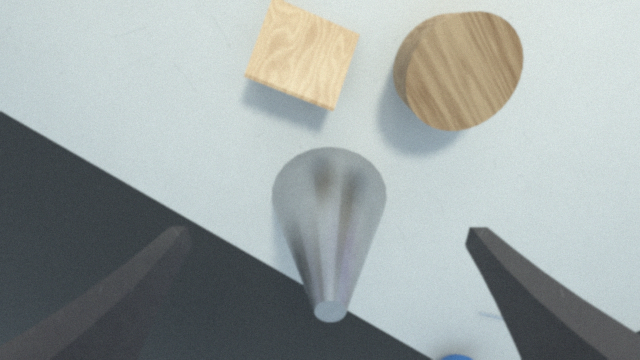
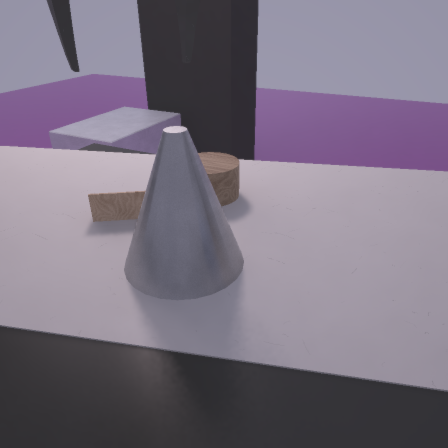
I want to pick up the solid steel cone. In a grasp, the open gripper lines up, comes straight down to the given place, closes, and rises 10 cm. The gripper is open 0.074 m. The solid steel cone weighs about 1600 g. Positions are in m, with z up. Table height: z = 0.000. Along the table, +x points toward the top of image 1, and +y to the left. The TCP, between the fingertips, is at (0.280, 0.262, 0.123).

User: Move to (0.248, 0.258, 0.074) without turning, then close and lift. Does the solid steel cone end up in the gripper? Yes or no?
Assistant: No
